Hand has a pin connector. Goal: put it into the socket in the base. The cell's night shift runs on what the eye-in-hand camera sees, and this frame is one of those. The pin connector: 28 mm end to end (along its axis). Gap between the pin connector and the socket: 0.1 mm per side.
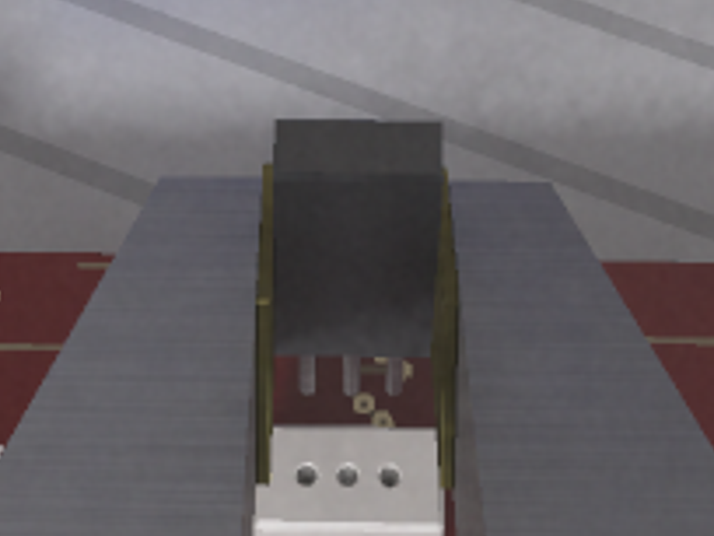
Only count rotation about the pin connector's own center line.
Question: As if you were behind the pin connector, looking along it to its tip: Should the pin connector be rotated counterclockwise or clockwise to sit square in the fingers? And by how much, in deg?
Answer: 0 degrees
